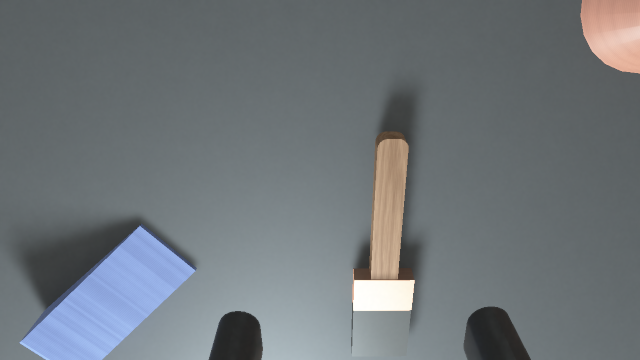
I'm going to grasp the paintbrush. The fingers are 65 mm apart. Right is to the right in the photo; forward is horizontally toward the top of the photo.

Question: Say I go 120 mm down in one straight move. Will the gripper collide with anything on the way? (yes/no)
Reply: no
